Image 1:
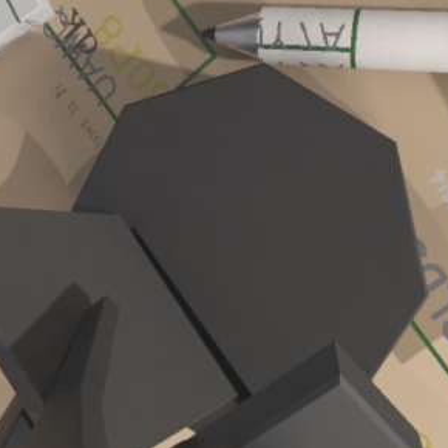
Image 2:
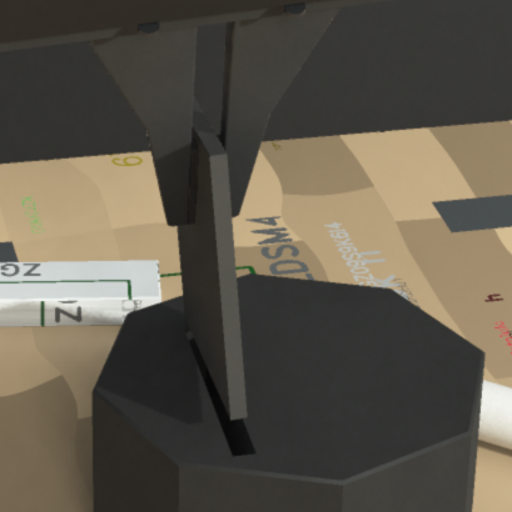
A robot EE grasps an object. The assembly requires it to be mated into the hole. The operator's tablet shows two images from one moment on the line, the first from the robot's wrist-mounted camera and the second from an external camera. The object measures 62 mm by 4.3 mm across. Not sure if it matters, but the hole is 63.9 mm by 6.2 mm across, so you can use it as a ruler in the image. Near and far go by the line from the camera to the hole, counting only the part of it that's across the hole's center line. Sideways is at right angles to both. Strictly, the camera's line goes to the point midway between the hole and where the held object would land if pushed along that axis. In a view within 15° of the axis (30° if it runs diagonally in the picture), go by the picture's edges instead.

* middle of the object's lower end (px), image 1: (172, 308)
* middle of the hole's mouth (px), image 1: (188, 322)
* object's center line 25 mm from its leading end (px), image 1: (128, 317)
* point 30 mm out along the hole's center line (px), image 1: (150, 339)
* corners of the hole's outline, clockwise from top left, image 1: (117, 238), (133, 226), (260, 406), (243, 417)
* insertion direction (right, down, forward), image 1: [0.21, -0.14, 0.97]
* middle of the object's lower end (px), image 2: (214, 365)
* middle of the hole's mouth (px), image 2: (218, 389)
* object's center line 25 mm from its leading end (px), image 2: (207, 281)
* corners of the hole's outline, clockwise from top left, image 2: (184, 329), (206, 327), (256, 453), (232, 456)
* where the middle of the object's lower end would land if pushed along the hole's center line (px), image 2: (214, 378)
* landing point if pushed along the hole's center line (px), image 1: (177, 306)
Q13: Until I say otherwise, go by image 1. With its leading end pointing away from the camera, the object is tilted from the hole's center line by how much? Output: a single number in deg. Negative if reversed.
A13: -5
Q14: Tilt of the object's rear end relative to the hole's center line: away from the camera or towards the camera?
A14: away
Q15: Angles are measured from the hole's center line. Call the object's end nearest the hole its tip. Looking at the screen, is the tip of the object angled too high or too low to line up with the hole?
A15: Too low
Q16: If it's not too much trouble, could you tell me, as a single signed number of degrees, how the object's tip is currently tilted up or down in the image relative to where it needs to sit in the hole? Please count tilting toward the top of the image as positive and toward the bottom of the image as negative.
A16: -4°
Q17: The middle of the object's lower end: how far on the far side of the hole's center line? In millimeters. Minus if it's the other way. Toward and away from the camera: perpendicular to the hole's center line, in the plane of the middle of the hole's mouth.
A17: 1
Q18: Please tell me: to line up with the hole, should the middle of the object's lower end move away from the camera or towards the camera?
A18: towards
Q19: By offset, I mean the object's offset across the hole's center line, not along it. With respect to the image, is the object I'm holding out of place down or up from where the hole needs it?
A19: up
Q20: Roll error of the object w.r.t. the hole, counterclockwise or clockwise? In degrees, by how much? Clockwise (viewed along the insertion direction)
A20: 0 degrees
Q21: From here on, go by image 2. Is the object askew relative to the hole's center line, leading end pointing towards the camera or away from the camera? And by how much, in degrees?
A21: 4 degrees towards
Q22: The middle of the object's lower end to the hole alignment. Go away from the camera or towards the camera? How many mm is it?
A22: 5 mm towards
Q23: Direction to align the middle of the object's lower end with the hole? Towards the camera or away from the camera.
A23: towards
